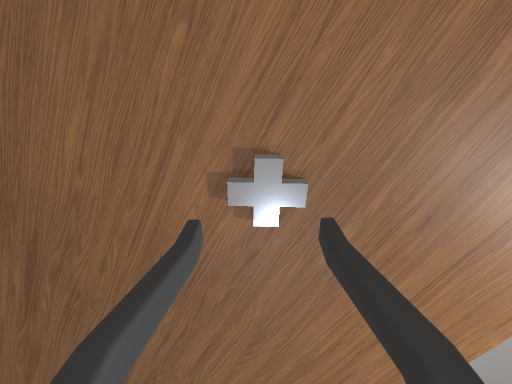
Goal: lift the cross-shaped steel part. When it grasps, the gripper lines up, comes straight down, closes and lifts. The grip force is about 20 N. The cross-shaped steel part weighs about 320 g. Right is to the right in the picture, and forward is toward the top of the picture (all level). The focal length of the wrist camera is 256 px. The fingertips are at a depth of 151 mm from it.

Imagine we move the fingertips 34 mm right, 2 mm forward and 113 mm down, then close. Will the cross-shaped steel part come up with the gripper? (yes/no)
no

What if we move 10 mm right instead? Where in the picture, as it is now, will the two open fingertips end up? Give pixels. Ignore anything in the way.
[218, 231] and [335, 229]

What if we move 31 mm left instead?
[150, 231] and [266, 229]

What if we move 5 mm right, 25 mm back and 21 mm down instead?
[219, 241] and [316, 240]

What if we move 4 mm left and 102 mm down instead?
[218, 165] and [292, 163]

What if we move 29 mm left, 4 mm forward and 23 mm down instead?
[165, 205] and [269, 203]

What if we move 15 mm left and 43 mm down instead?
[193, 195] and [286, 194]

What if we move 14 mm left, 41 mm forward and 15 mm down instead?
[175, 156] and [297, 154]

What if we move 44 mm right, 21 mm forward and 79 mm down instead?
[271, 152] and [356, 150]
